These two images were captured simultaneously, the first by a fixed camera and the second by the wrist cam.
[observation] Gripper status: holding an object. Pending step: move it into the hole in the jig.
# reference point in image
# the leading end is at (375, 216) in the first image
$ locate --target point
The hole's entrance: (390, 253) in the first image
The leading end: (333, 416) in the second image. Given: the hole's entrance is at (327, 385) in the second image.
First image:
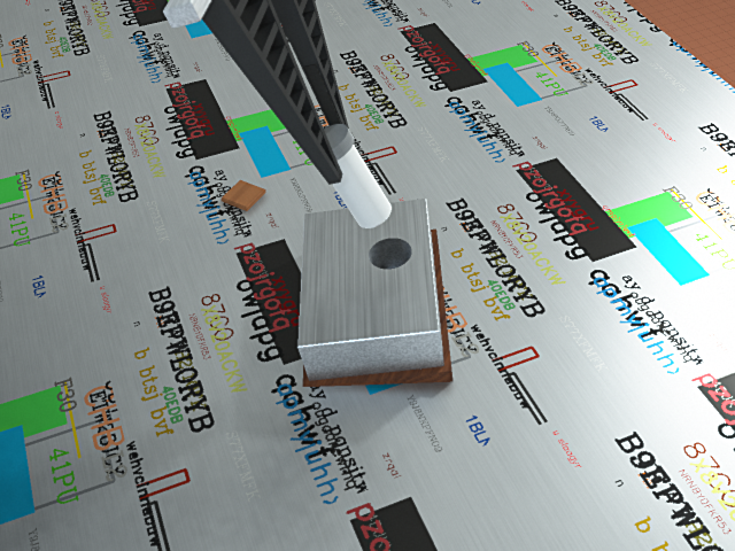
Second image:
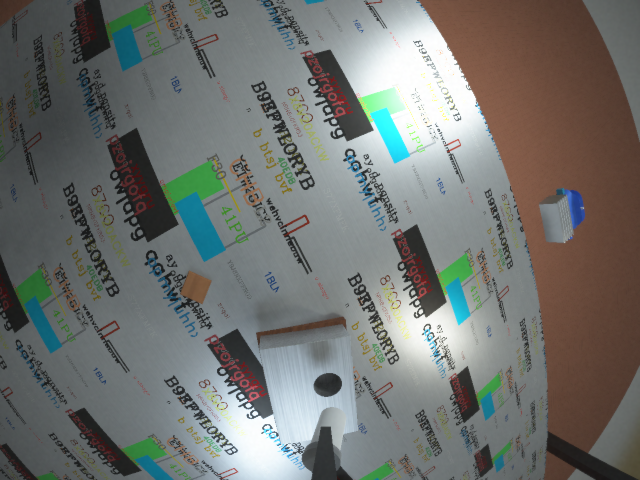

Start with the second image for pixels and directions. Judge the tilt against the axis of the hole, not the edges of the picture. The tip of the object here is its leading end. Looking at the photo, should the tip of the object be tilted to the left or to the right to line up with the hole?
To the left.
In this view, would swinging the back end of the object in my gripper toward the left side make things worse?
Yes
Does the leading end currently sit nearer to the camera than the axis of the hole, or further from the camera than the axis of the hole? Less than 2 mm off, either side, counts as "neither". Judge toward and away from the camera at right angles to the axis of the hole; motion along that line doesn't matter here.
Further
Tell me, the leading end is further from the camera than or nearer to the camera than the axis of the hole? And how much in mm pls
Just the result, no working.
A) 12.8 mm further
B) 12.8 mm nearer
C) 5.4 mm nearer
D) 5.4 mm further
D
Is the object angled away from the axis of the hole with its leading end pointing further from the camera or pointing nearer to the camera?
Further
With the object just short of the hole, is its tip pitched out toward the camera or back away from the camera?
Back away from the camera
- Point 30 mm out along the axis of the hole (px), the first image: (380, 202)
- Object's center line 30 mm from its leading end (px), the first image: (341, 162)
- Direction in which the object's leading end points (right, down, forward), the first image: [0.46, 0.67, 0.58]
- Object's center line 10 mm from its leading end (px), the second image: (330, 426)
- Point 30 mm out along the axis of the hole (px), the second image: (337, 410)
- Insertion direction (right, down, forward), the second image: [-0.17, -0.06, 0.98]
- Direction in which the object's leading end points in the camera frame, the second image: [0.16, 0.00, 0.99]
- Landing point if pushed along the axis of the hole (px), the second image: (325, 392)
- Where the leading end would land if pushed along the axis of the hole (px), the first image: (385, 263)
